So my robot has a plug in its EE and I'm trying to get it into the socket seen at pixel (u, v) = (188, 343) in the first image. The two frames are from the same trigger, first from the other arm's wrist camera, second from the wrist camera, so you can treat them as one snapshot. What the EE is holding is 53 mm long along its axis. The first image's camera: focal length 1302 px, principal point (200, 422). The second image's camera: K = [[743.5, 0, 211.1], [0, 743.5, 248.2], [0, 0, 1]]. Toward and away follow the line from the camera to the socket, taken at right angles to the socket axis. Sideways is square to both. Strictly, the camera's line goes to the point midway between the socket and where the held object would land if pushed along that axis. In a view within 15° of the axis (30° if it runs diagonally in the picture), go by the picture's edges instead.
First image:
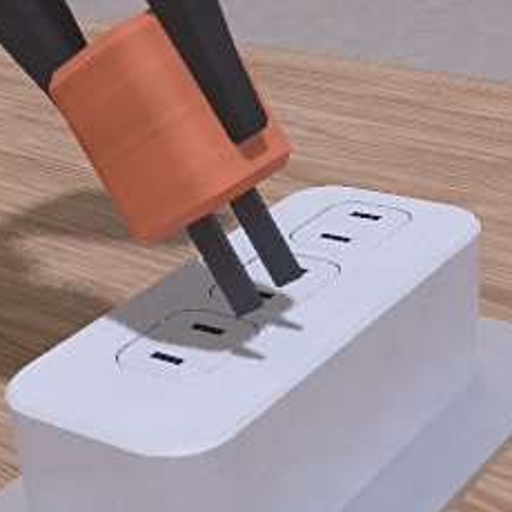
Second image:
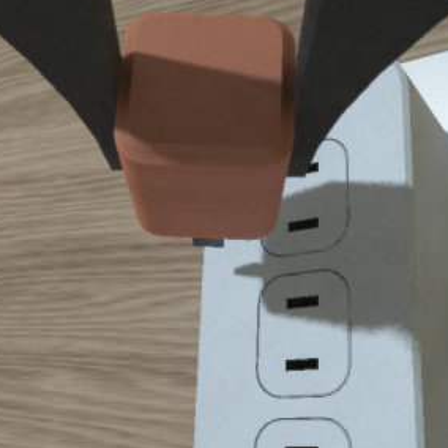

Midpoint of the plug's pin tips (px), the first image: (271, 296)
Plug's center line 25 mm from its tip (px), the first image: (201, 174)
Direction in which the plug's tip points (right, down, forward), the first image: [0.50, 0.85, 0.17]
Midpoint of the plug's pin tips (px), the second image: (210, 215)
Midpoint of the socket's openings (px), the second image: (303, 197)
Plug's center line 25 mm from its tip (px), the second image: (208, 163)
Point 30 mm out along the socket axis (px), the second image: (231, 139)
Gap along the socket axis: 11.0 mm
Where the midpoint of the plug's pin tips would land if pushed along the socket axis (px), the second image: (236, 232)
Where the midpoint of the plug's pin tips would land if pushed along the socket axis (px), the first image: (275, 350)

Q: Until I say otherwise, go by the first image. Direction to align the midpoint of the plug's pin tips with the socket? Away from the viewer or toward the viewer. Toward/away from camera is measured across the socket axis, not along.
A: Away

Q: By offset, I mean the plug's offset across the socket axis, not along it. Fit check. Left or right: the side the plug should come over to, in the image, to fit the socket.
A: Left

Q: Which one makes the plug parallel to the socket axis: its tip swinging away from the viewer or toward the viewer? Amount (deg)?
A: 20° away

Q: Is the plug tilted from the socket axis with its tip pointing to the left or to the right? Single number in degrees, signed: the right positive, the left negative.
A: 25

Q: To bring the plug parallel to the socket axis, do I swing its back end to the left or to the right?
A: Right

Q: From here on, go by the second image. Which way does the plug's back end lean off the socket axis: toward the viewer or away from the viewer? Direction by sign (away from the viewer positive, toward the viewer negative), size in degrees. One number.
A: -25

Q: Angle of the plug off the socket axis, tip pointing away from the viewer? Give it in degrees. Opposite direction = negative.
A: 25
